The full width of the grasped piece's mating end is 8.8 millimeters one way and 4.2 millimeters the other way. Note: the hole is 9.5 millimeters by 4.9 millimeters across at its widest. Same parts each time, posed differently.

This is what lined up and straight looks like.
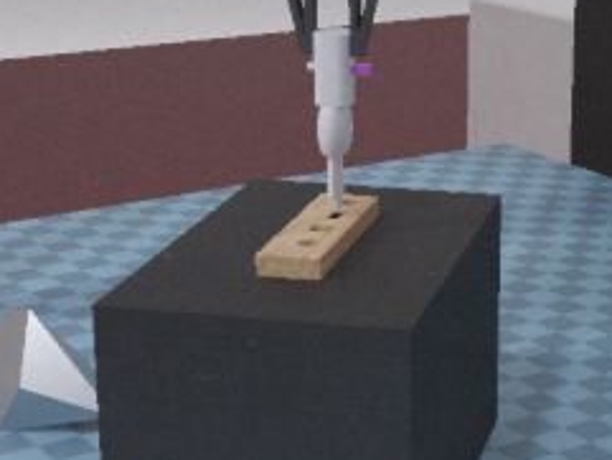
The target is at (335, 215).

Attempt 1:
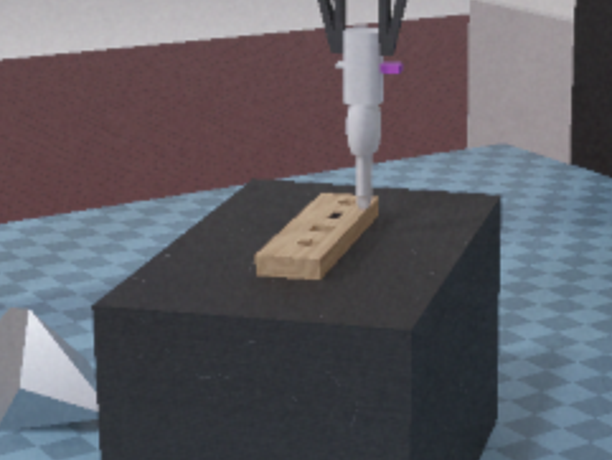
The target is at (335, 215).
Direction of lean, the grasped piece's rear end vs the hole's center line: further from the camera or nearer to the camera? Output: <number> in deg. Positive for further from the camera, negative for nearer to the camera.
0.4
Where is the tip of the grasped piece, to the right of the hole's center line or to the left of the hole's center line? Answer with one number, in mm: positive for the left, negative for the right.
-11.5
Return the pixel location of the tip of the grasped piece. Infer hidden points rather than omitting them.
(364, 207)
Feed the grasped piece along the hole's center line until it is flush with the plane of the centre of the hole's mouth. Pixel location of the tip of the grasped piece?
(364, 214)
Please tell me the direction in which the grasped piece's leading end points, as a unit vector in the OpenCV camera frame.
[-0.03, 0.96, 0.28]

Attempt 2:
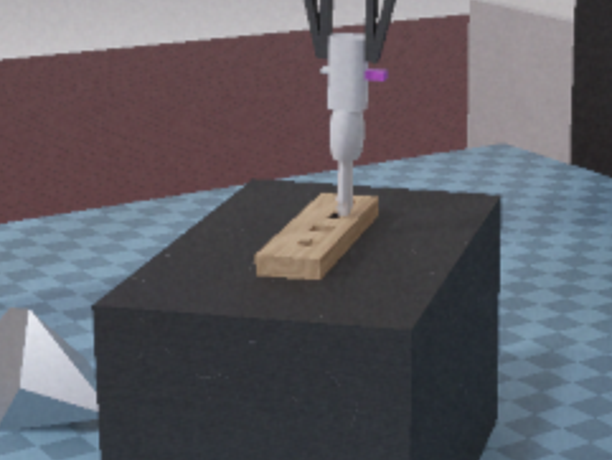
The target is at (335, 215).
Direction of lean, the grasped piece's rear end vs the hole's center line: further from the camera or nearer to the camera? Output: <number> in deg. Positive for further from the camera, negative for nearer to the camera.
1.4
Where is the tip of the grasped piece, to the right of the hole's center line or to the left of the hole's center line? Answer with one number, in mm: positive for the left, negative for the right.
-3.5
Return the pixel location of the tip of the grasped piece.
(344, 214)
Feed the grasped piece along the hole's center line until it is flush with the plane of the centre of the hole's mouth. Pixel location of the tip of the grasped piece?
(344, 216)
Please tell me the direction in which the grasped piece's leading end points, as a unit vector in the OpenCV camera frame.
[-0.06, 0.96, 0.26]

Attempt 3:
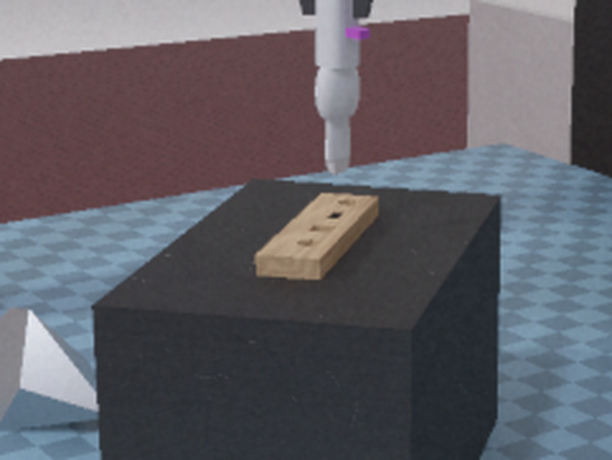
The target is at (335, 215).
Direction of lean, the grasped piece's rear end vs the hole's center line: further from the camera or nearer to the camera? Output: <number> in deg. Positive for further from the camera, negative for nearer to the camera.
-0.5
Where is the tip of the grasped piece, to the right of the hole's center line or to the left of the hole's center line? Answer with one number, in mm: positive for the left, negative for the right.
-1.0
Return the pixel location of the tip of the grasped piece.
(338, 172)
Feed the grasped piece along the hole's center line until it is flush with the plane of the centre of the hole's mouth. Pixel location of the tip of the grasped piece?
(338, 216)
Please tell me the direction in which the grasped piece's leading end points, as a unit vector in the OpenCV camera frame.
[-0.04, 0.96, 0.29]

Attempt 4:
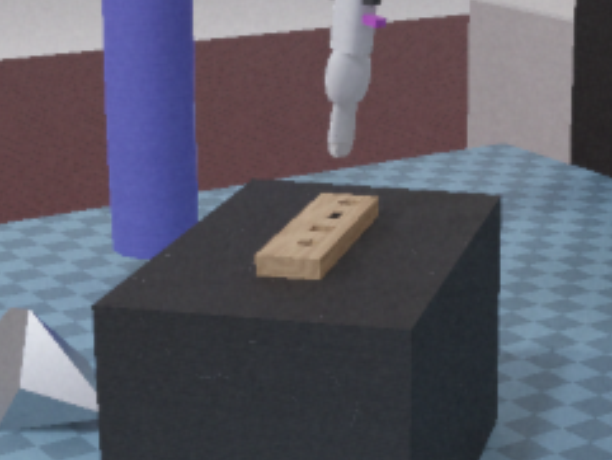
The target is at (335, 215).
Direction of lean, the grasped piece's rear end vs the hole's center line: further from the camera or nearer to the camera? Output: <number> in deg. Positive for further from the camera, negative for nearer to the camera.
-2.1
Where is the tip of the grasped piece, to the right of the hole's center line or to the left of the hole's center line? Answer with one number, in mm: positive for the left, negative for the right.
-1.6
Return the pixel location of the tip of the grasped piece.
(339, 155)
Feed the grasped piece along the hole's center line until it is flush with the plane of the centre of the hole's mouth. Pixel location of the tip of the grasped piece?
(339, 213)
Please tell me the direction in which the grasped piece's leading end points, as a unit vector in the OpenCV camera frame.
[-0.15, 0.94, 0.30]

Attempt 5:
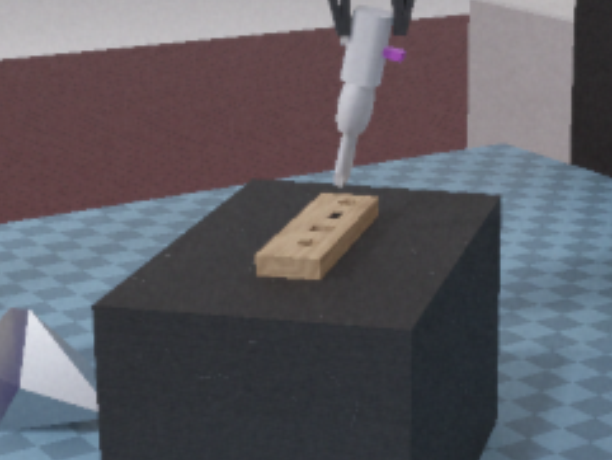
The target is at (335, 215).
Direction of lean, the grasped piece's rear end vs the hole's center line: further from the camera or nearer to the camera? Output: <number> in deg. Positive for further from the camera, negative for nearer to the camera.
-3.7
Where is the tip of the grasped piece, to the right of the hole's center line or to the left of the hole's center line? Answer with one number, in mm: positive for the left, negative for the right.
-1.9
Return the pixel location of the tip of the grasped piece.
(340, 184)
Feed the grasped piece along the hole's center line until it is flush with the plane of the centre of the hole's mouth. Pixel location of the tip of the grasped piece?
(340, 214)
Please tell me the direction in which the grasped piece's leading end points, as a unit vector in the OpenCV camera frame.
[-0.22, 0.92, 0.31]

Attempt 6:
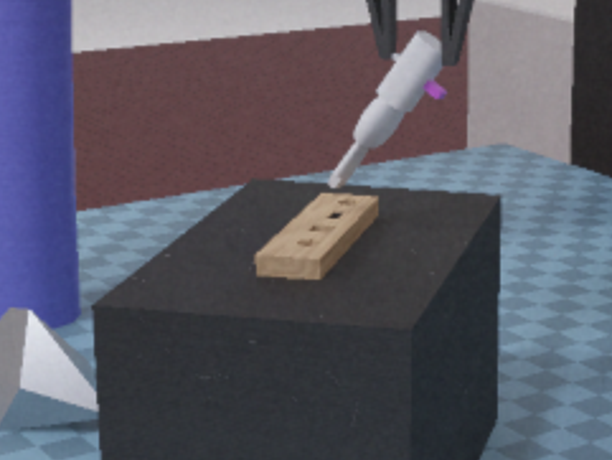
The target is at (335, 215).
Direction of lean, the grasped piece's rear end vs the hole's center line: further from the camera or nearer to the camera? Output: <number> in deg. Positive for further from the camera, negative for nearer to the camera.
-9.5
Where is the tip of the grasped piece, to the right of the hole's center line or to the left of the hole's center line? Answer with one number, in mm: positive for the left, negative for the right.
0.5
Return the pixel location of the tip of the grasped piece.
(334, 185)
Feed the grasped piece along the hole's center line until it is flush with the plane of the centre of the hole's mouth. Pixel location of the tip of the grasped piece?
(334, 216)
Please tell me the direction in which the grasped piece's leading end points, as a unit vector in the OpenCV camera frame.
[-0.58, 0.76, 0.29]

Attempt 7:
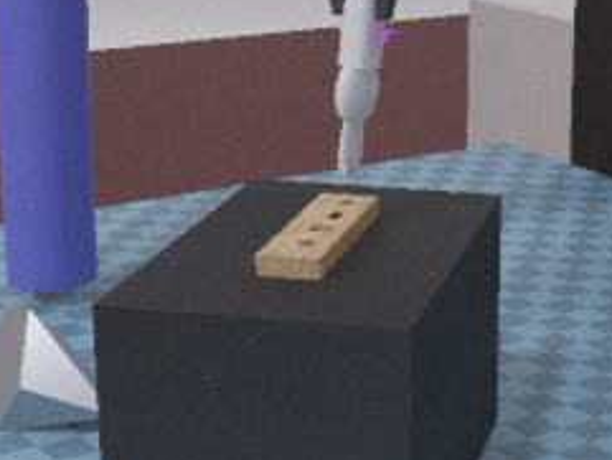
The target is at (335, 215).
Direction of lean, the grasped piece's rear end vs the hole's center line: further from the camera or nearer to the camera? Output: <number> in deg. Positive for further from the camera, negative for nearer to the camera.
1.8
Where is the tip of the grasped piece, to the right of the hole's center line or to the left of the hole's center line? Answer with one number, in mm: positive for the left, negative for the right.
-5.1
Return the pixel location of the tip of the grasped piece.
(348, 173)
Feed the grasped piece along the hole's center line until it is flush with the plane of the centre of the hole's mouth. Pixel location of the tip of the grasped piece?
(348, 216)
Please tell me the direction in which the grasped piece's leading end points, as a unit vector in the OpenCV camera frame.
[-0.13, 0.96, 0.24]
